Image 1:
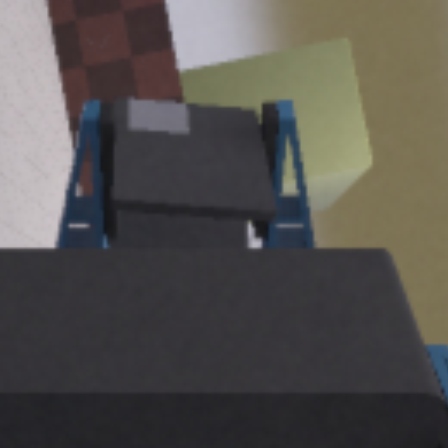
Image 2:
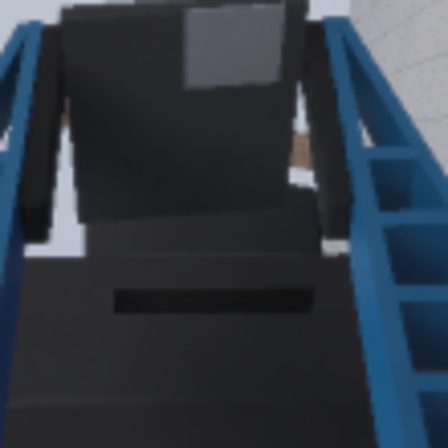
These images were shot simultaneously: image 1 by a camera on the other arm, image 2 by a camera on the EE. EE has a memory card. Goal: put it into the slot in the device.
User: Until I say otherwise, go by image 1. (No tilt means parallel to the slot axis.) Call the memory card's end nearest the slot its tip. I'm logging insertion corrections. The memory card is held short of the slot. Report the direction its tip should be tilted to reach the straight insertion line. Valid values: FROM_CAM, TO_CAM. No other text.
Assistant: TO_CAM

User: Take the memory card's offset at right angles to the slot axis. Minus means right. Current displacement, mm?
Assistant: -4 mm

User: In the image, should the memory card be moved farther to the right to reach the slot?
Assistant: No

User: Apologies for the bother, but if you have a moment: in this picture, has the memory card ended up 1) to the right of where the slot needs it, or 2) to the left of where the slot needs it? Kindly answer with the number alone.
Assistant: 1

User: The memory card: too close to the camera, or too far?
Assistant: Too close

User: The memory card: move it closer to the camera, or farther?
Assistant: Farther
